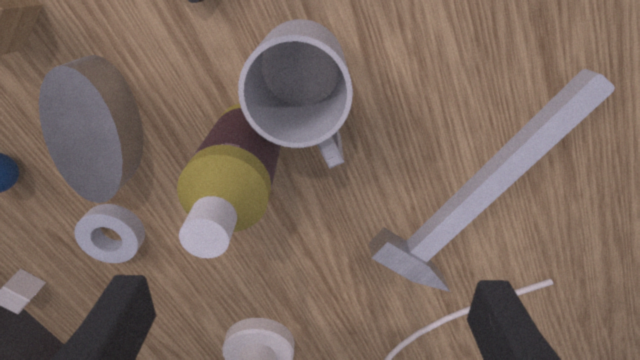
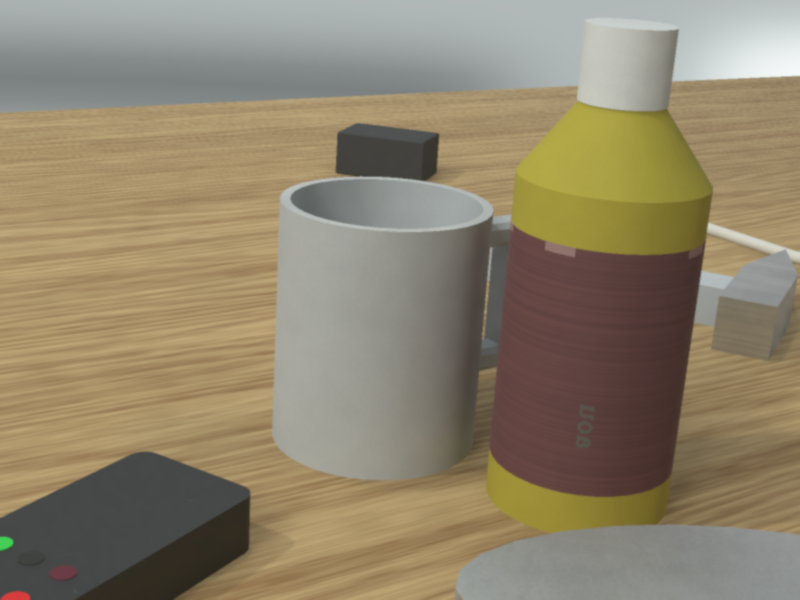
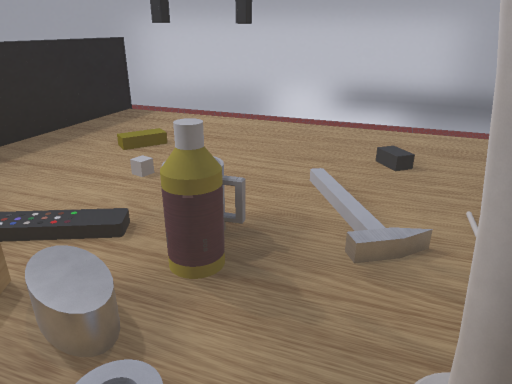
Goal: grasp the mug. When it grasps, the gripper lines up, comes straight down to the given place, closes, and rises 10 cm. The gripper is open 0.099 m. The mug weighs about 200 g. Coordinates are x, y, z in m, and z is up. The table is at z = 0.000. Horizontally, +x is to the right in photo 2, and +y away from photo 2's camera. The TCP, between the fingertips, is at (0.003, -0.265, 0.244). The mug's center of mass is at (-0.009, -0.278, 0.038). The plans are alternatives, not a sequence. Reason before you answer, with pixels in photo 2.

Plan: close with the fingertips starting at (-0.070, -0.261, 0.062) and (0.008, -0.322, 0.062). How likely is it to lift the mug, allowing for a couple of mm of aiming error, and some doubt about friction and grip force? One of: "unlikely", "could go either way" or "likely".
Open fingertips: (231, 246) and (448, 314)
Their height above the table: 0.062 m
Way in: clear.
The fingers overlap it by 0.026 m from their tips.
Width at the pads: 0.068 m
Once gripped, the pads press on it about 20° from head-on.
Weight: about 200 g
Center of mass: (392, 334), 0.025 m horizontally from the middle of where it's gripped
The pads can hold that.
Answer: likely

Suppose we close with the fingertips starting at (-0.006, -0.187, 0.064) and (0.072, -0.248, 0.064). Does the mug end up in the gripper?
Open fingertips: (405, 202) and (610, 255)
Their height above the table: 0.064 m
Way in: clear.
Between the pads: nothing. They close 0.008 m to the side of it.
Answer: No.

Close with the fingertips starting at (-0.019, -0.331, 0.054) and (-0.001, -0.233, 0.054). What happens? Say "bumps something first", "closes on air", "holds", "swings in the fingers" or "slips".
Open fingertips: (363, 343) and (416, 257)
Their height above the table: 0.054 m
Way in: clear.
The fingers overlap it by 0.034 m from their tips.
Width at the pads: 0.073 m
Once gripped, the pads press on it head-on.
Weight: about 200 g
Center of mass: (392, 334), 0.004 m horizontally from the middle of where it's gripped
The pads can hold that.
Answer: holds
